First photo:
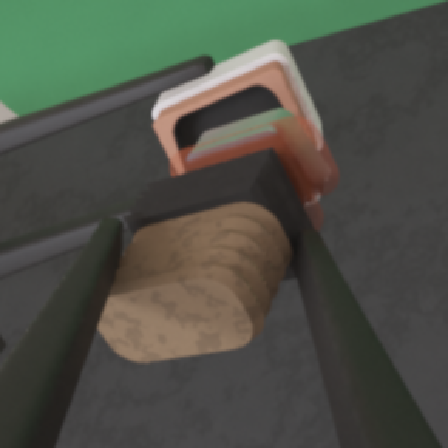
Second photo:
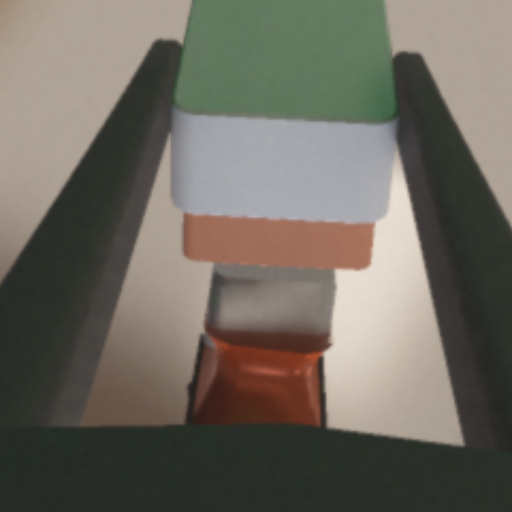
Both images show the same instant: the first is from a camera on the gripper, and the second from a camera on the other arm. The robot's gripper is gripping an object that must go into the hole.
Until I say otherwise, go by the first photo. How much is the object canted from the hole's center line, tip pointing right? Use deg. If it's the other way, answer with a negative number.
12.8
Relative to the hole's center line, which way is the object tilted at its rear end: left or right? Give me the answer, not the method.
left
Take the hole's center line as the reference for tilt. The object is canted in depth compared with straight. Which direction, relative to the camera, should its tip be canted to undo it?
Away from the camera
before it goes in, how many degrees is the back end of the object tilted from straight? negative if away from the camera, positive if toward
-12.7°
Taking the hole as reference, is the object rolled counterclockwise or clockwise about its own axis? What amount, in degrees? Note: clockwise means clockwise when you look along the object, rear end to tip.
counterclockwise, 0.5°
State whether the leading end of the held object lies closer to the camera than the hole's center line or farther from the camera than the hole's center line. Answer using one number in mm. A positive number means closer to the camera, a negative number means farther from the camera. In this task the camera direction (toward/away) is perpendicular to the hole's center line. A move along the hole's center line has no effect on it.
3.6
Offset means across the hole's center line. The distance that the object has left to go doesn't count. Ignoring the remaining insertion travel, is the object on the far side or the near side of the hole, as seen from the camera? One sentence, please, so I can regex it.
It is on the near side.
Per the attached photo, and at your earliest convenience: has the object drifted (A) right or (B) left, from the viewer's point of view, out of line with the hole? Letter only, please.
A
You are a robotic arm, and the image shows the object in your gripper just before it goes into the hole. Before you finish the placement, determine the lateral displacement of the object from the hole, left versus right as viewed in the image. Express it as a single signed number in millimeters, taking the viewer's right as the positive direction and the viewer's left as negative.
+6.1 mm
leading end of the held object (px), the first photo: [261, 153]
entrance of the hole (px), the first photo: [235, 141]
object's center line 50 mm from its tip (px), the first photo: [180, 302]
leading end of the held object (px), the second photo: [276, 249]
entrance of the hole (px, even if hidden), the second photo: [279, 191]
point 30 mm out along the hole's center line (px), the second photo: [271, 350]
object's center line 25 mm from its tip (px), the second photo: [257, 399]
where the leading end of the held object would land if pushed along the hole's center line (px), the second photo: [280, 162]
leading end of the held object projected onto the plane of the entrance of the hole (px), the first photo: [263, 129]
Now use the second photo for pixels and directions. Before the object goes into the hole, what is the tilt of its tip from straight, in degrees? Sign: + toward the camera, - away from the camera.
-17.6°
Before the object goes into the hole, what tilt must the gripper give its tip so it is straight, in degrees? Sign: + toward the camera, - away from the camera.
+17.6°
